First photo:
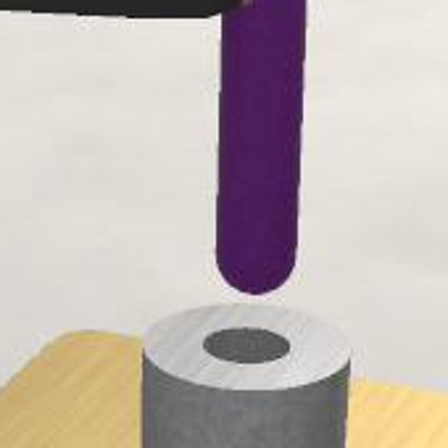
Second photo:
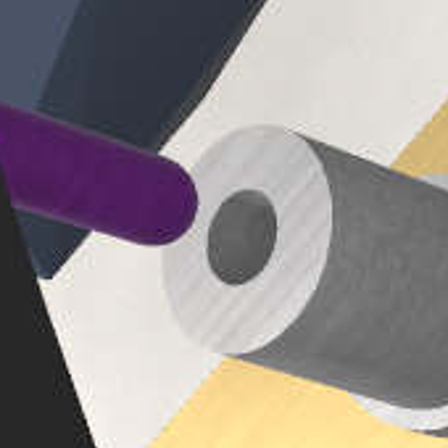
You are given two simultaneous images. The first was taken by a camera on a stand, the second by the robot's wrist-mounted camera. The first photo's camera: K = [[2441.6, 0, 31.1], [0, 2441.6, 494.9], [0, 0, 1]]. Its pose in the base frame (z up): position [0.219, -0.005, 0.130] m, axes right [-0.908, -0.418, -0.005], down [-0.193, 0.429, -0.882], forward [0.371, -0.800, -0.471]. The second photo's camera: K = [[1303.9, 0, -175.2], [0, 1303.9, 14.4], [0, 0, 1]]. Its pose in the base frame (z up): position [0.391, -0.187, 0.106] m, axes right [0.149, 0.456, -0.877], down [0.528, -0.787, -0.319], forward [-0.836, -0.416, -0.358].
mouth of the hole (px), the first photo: (246, 345)
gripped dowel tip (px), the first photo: (254, 291)
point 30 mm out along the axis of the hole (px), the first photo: (257, 85)
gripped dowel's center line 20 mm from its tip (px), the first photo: (260, 115)
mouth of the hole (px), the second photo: (240, 236)
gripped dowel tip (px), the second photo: (186, 211)
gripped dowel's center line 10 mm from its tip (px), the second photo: (103, 184)
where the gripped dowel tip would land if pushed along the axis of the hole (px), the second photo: (239, 229)
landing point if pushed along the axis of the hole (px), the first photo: (252, 347)
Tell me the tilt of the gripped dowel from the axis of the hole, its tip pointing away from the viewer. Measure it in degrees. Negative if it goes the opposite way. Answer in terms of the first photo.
-0.6
